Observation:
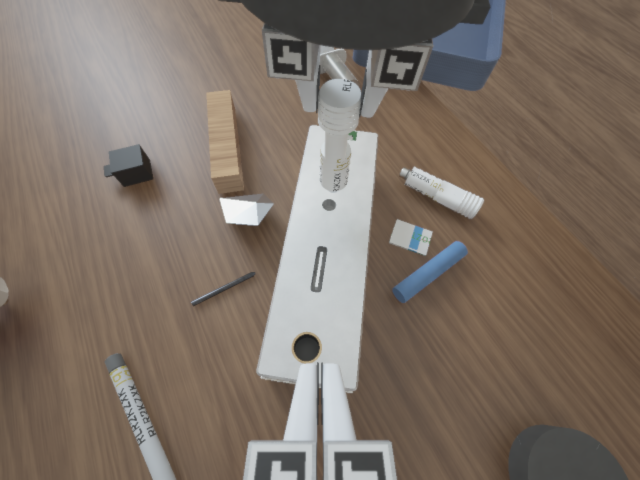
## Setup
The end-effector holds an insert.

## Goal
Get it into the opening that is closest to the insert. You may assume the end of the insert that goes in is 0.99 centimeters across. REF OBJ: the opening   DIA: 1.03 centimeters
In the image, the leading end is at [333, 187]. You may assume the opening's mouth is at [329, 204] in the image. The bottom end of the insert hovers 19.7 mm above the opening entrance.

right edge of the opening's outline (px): [336, 205]
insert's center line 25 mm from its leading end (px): [335, 162]
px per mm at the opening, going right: 1.4
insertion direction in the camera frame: [-0.03, 0.44, 0.90]
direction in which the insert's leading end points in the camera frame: [0.00, 0.42, 0.91]
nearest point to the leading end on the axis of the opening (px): [330, 188]
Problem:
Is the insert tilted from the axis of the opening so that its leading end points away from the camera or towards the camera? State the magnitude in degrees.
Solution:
1° away
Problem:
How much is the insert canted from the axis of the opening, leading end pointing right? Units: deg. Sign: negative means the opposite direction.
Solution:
1
